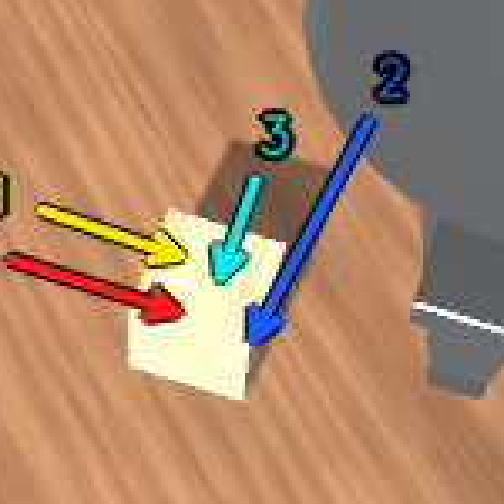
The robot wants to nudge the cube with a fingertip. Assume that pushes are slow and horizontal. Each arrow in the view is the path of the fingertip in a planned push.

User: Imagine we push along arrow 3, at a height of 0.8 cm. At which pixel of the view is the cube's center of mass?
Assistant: (206, 305)

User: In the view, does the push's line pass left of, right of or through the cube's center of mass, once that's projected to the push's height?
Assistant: Through it

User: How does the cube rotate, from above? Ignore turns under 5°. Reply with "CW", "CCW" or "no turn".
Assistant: no turn
